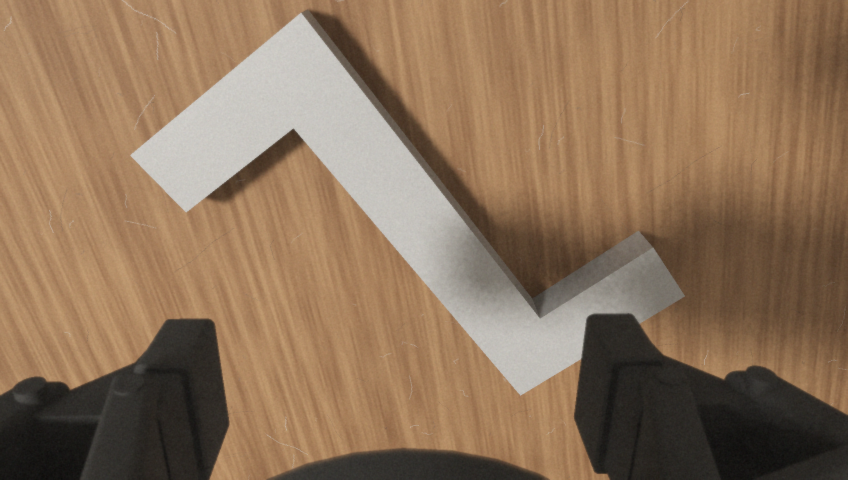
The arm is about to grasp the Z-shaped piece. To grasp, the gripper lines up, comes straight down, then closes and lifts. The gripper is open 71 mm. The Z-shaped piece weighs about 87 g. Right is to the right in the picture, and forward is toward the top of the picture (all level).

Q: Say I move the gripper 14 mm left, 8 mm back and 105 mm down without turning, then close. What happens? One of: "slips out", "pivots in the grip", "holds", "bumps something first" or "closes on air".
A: bumps something first

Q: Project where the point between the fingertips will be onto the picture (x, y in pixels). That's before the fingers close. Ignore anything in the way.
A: [363, 215]

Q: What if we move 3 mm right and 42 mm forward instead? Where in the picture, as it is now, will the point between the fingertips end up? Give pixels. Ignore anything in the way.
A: [415, 171]

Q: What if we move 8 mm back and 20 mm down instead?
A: [402, 347]

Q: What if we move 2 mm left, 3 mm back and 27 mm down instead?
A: [396, 314]

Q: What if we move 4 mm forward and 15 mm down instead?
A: [402, 314]

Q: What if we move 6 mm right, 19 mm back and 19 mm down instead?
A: [427, 389]

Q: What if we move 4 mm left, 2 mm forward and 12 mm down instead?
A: [384, 330]

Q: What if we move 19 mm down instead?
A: [402, 323]

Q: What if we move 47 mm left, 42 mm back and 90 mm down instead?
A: [270, 322]
